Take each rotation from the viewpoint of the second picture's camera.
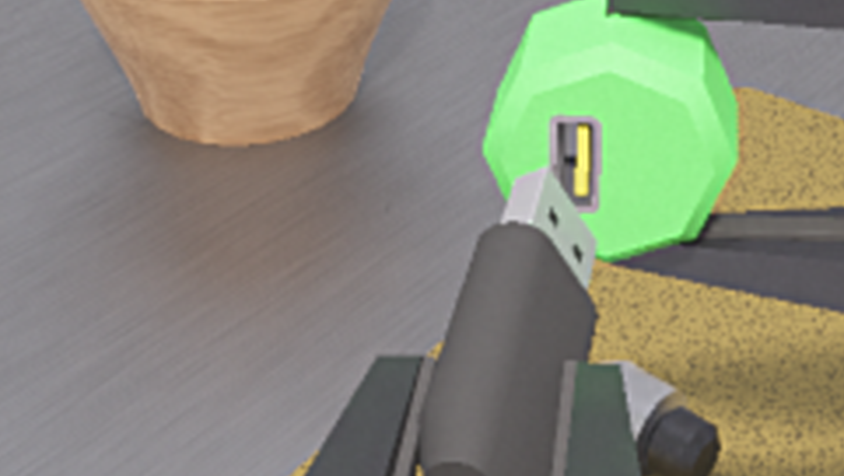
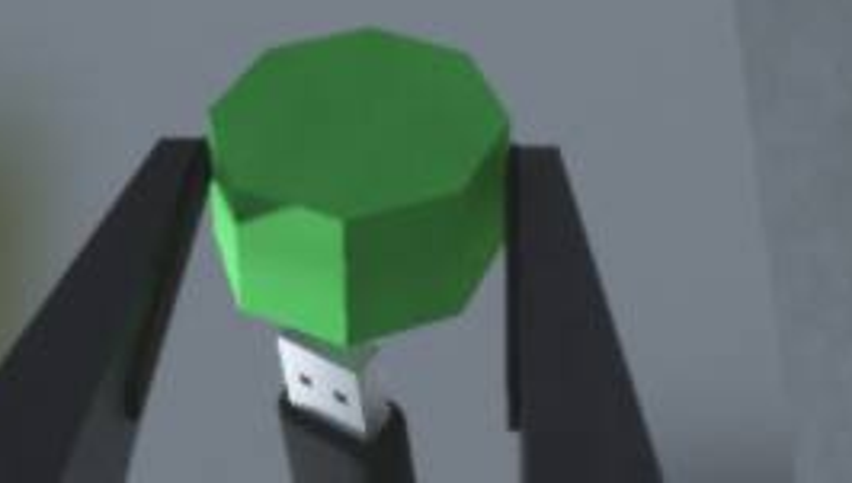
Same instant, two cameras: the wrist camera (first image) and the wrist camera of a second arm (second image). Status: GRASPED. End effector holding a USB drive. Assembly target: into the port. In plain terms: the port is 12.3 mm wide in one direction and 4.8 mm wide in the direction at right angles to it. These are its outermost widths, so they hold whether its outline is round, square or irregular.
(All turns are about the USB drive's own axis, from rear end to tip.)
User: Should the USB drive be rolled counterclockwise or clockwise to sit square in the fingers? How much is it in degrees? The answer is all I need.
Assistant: counterclockwise, 31°

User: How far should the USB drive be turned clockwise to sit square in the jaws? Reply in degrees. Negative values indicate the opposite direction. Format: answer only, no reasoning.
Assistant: -31
